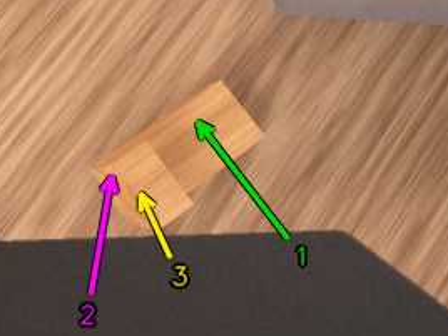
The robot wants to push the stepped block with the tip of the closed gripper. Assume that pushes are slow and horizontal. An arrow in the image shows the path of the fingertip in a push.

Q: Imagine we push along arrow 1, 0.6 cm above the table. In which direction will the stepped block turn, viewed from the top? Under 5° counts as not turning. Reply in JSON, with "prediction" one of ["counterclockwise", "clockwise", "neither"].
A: {"prediction": "counterclockwise"}
